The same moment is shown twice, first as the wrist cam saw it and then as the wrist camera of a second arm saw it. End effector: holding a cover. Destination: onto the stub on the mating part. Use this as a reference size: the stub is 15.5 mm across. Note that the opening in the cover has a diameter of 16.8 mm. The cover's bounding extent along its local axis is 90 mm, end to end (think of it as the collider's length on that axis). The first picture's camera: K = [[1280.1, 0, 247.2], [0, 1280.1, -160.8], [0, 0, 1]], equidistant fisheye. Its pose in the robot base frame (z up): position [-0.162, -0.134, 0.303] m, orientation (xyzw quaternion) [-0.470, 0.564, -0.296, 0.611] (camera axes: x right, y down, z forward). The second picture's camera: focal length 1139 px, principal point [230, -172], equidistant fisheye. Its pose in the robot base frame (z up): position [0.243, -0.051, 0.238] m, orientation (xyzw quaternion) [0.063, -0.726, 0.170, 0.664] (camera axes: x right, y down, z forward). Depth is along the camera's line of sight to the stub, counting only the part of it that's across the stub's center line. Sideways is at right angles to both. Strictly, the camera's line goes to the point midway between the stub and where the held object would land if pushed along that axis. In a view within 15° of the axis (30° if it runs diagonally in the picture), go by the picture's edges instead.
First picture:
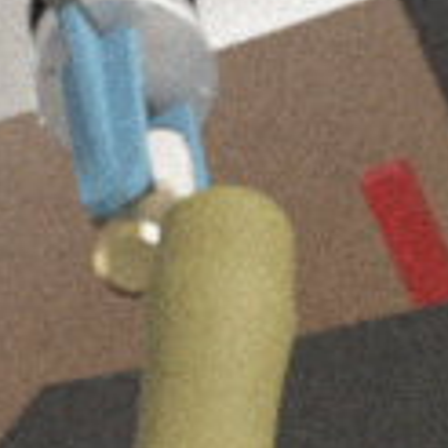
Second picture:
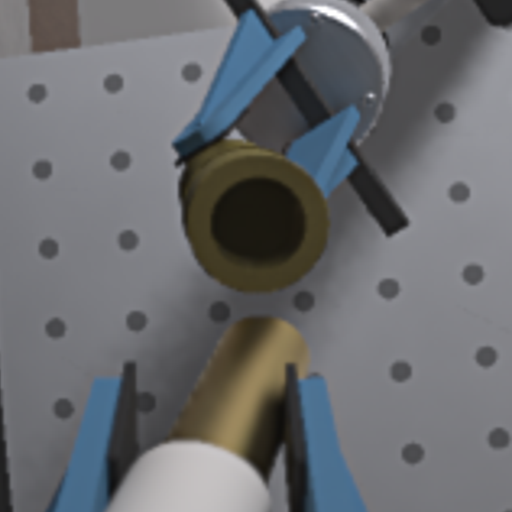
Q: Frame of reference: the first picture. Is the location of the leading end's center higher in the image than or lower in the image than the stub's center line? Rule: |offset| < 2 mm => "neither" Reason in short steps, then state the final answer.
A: Leading end at [224, 242], stub at [134, 262]
Gap along the axis ≈ 13.0 mm
Pushed straight on, it lands at [224, 227]
Its miss has a component of 35.6 px toward the top of the picture
Scale that way ≈ 4.97 px/mm
Offset = 35.6 / 4.97 = 7.2 mm
So: Higher
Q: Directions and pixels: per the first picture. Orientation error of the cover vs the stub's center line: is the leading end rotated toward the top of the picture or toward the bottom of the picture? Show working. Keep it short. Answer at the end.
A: Leading end at [224, 242]
50 mm back along its center line: [207, 422]
If it were straight, that would be at [226, 318]
The difference has a component of 111.0 px toward the bottom of the picture
At about 6.28 px/mm, that's 111.0 / 6.28 = 17.7 mm
Its back end leans asin(17.7 / 50) = 21° that way, so its leading end points toward the top of the picture
So: Up
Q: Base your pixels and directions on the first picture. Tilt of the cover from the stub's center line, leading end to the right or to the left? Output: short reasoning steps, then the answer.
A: Leading end at [224, 242]
50 mm back along its center line: [207, 422]
If it were straight, that would be at [226, 318]
The difference has a component of 19.9 px to the left
At about 6.82 px/mm, that's 19.9 / 6.82 = 2.9 mm
Its back end leans asin(2.9 / 50) = 3° that way, so its leading end points to the right
So: Right
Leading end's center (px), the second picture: [258, 224]
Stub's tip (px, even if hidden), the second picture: [266, 351]
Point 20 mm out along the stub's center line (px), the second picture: [286, 305]
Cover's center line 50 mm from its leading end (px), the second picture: [240, 202]
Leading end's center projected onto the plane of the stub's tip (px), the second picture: [243, 250]
